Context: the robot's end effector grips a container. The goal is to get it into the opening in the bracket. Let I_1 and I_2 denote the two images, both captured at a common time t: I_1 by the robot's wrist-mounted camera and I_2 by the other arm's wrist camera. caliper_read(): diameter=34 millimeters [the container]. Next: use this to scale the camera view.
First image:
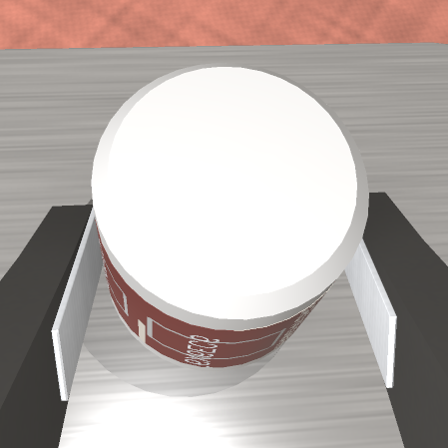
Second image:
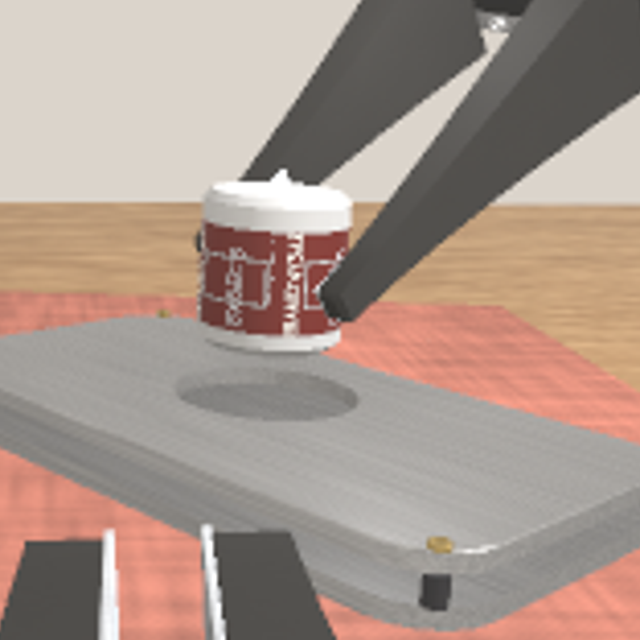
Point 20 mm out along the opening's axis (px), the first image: (190, 225)
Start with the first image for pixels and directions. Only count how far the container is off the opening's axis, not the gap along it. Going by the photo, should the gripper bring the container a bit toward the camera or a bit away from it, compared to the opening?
A bit away from the camera, 2.4 mm.
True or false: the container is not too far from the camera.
True
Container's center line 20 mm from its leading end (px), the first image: (221, 217)
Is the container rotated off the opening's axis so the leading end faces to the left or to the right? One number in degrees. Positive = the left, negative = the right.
0
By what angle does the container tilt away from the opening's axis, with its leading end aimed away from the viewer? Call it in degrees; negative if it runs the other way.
0
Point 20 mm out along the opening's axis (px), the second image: (271, 308)
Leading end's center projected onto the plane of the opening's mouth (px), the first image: (205, 282)
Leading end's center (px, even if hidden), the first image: (210, 263)
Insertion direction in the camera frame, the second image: [-0.04, 0.97, 0.23]
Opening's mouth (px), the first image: (184, 265)
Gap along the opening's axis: 11.2 mm
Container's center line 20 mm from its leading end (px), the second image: (273, 257)
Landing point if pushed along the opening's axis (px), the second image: (264, 386)
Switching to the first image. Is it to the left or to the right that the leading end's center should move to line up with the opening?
Left
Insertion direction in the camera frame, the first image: [-0.08, 0.54, 0.84]
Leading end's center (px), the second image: (267, 340)
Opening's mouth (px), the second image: (265, 392)
